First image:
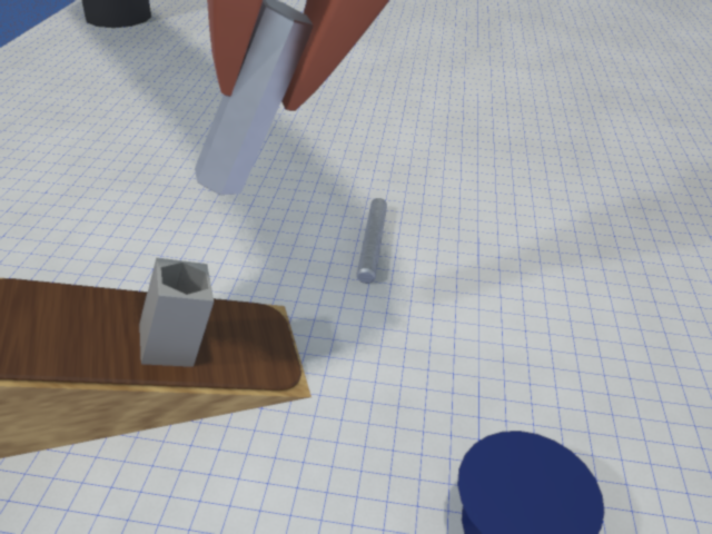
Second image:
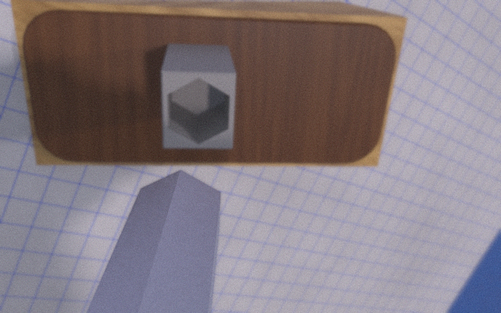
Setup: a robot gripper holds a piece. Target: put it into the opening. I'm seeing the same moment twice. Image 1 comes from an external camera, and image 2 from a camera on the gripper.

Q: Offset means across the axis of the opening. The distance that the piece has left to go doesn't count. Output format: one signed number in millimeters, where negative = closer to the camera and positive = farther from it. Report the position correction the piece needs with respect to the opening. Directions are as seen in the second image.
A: -6
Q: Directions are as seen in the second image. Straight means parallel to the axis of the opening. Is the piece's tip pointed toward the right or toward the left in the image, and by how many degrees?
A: Toward the right, 6°
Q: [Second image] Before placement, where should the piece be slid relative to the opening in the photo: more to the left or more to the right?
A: It should be slid more to the right.
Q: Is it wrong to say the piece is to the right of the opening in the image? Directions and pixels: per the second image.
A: Yes
